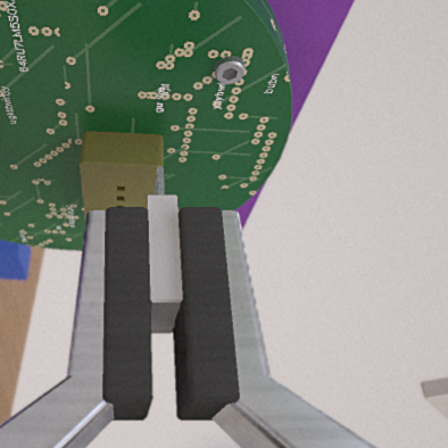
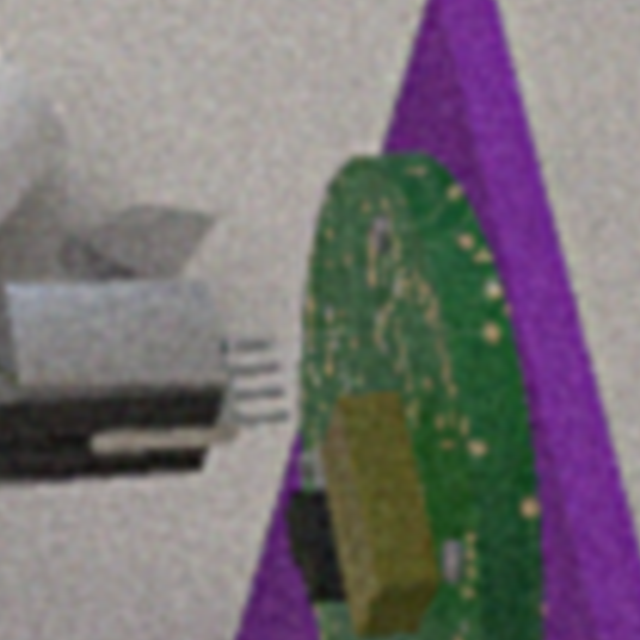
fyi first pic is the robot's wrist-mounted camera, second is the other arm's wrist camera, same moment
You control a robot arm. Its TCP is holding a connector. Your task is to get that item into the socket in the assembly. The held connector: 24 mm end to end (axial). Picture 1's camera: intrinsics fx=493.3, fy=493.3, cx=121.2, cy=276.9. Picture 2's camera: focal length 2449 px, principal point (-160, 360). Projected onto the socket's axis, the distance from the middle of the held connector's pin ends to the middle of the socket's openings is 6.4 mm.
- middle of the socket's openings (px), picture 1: (120, 203)
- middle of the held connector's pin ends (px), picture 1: (157, 187)
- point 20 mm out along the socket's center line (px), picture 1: (115, 292)
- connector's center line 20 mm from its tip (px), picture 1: (161, 294)
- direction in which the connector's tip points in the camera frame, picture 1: [0.00, -0.91, 0.41]
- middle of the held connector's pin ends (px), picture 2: (280, 379)
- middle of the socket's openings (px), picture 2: (346, 516)
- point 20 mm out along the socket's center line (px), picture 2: (184, 527)
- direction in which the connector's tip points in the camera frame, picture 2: [1.00, -0.04, 0.06]
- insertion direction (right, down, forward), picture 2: [1.00, -0.07, 0.02]
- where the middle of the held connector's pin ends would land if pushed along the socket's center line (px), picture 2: (332, 376)
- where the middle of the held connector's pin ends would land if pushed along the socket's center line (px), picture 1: (158, 156)

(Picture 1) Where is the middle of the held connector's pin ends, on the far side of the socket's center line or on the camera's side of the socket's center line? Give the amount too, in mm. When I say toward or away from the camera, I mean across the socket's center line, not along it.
camera's side, 15.7 mm

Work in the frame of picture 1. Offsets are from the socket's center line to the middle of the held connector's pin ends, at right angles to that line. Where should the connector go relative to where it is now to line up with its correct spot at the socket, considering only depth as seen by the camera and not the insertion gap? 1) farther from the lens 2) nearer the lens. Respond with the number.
1

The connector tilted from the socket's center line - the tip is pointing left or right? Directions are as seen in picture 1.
left

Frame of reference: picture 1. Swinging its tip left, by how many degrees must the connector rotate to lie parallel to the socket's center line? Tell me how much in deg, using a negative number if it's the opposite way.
-3
